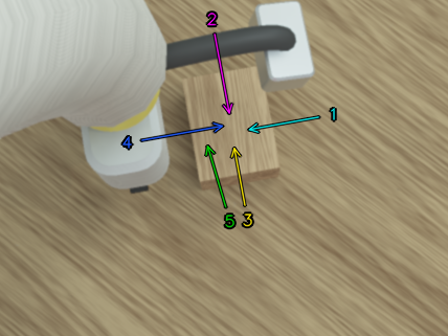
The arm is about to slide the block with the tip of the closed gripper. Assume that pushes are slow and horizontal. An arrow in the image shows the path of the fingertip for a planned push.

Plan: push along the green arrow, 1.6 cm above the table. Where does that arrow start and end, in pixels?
From [225, 207] to [207, 146]

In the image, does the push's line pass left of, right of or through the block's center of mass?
Left of it

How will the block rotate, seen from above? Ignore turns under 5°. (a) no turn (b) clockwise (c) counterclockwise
b
